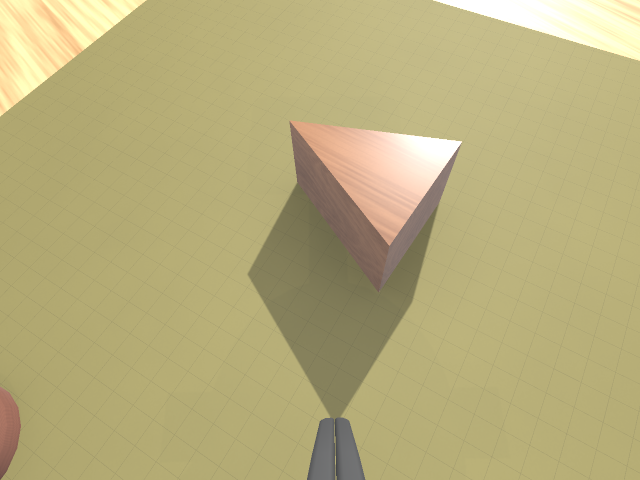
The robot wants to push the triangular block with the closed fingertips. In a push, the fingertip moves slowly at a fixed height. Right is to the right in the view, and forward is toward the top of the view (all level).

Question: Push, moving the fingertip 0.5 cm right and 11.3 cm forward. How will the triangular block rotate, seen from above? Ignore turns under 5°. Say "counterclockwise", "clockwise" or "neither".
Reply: clockwise

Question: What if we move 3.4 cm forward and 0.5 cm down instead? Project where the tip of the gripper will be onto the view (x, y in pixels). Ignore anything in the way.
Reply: (333, 324)

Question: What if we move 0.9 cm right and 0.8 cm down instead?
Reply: (361, 427)

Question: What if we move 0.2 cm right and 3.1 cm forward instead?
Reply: (339, 328)

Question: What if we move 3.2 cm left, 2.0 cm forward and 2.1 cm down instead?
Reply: (251, 373)

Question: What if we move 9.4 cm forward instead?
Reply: (330, 184)

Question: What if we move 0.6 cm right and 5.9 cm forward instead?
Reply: (348, 258)
